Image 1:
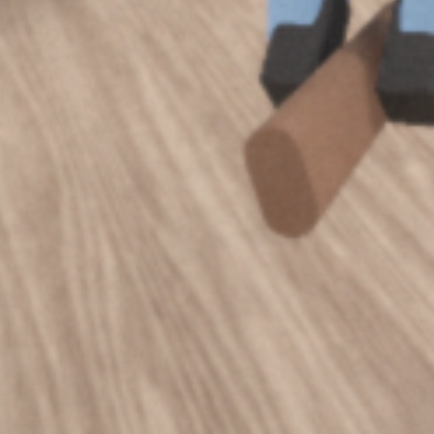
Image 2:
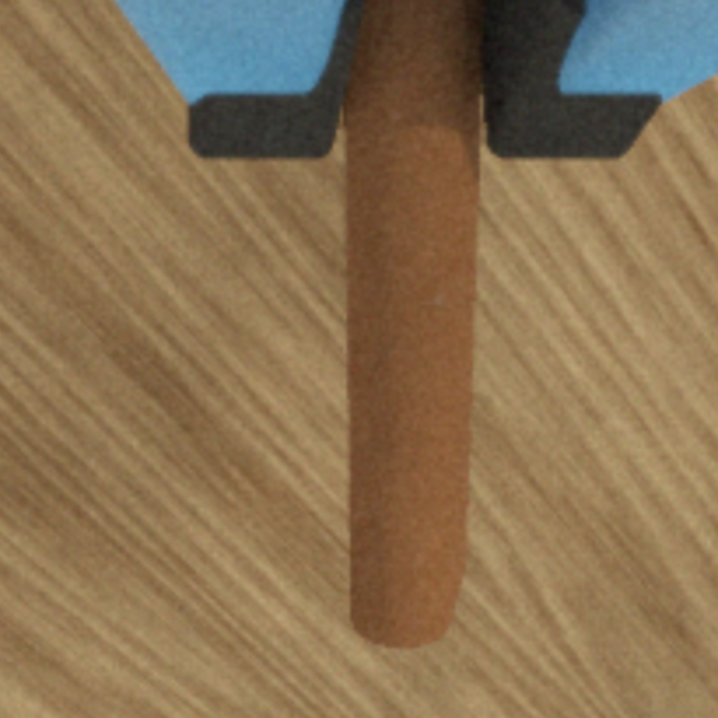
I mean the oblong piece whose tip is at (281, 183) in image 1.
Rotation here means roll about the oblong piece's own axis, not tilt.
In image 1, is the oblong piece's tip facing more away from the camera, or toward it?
toward
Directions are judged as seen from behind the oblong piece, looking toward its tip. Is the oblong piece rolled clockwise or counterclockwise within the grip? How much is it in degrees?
18° clockwise
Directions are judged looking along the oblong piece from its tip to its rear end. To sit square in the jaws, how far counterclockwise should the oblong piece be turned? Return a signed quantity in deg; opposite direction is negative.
-18
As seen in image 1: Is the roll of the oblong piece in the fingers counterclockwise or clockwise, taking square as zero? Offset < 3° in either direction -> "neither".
counterclockwise
